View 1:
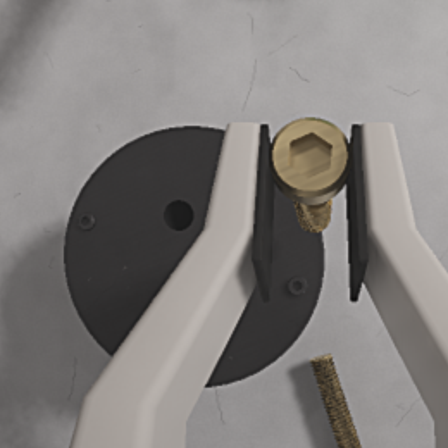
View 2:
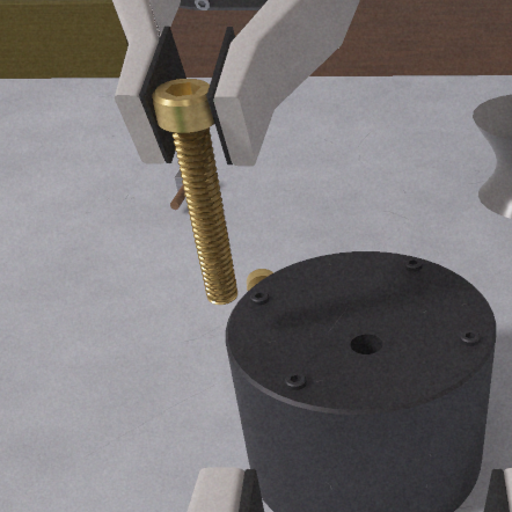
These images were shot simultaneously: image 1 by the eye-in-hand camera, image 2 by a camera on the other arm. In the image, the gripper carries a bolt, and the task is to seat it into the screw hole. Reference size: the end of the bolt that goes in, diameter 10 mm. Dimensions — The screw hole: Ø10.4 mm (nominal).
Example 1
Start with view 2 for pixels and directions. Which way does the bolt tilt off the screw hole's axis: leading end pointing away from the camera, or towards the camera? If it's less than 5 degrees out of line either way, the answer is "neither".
neither
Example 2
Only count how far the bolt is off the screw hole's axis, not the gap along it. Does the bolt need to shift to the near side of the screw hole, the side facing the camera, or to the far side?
near
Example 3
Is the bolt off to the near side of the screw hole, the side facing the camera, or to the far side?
far
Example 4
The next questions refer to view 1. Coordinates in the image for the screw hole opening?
(178, 215)
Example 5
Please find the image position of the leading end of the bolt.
(314, 217)
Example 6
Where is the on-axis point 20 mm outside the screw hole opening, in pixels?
(163, 207)
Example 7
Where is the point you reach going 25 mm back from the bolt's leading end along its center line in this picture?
(313, 199)
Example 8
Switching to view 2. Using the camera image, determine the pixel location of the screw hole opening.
(366, 344)
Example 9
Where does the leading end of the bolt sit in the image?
(222, 296)
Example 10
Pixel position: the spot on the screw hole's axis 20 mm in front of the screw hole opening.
(364, 291)
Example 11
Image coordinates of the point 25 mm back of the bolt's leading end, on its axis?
(209, 226)
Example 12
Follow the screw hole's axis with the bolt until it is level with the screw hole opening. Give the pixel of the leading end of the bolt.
(230, 335)
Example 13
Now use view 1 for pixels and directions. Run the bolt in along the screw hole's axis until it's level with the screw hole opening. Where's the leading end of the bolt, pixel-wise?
(314, 222)
